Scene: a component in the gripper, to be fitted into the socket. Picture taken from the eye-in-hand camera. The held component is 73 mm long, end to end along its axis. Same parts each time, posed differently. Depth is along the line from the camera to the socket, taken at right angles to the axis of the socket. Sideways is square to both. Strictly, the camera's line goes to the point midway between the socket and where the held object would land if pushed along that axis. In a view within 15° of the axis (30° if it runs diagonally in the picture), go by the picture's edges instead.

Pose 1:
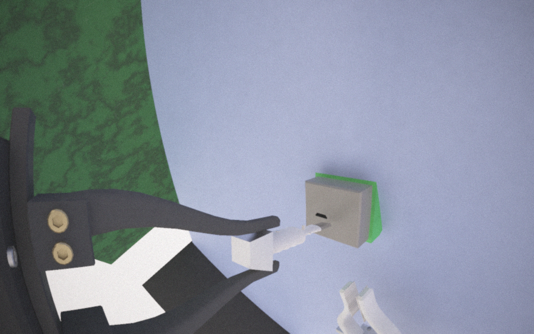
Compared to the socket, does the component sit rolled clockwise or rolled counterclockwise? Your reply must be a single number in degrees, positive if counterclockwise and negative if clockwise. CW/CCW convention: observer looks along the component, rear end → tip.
5
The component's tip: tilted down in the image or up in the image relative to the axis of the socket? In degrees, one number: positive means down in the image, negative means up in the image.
6

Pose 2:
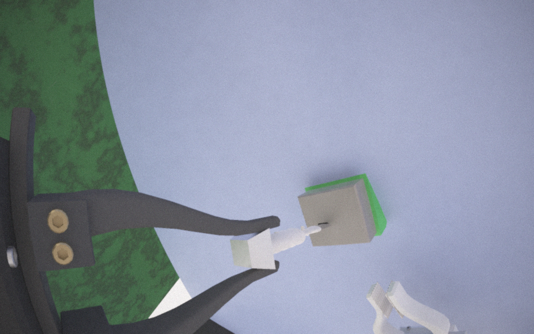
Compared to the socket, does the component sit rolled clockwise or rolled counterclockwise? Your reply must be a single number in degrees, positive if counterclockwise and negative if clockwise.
-2
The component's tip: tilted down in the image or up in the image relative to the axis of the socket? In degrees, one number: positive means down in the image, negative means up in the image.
10

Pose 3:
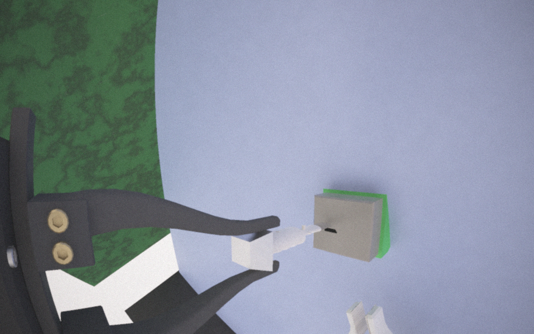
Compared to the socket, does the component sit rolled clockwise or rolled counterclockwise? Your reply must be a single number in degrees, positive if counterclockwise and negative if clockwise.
1
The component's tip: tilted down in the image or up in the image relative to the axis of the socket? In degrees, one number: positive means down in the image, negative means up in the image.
1

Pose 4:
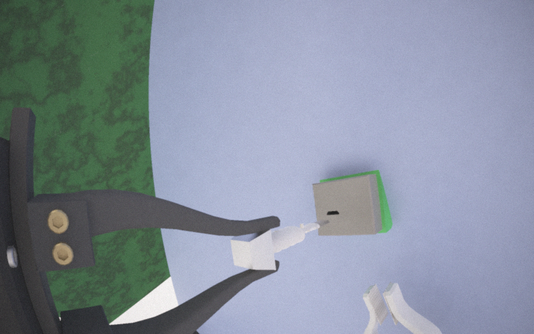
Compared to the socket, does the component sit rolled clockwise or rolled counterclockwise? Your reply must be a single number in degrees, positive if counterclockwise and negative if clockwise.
-2
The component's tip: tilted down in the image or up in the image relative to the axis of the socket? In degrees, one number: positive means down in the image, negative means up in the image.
-3

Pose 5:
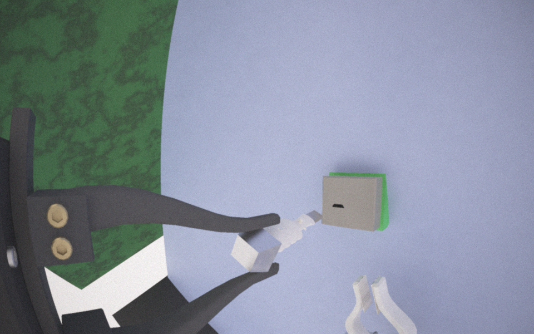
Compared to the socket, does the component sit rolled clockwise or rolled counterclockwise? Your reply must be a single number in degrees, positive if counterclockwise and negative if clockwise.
-28
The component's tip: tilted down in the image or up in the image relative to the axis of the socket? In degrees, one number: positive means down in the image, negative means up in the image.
-7

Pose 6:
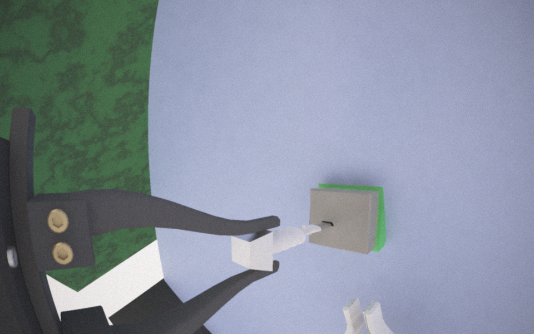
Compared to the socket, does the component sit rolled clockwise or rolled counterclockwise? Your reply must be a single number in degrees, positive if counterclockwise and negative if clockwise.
0
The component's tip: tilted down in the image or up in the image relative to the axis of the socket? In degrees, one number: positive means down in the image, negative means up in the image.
0

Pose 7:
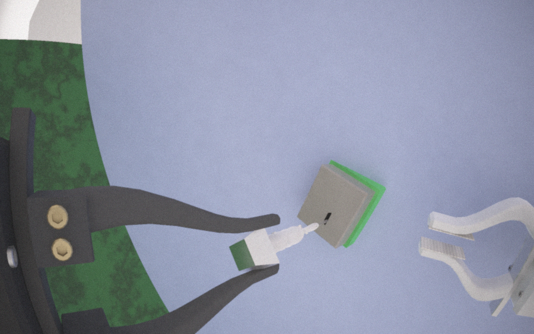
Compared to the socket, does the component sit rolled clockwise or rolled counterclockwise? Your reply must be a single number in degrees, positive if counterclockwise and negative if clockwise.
-32
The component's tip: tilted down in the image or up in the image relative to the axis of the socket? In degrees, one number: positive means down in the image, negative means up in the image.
-2

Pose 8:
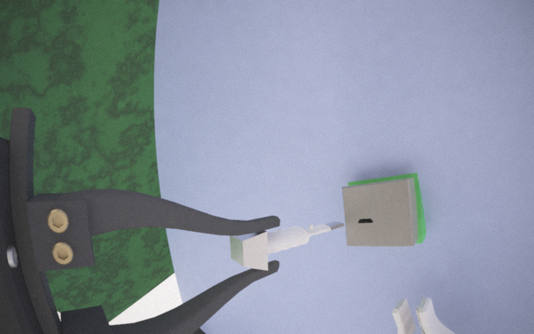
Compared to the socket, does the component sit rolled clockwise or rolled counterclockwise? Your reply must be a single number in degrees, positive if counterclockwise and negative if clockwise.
-9
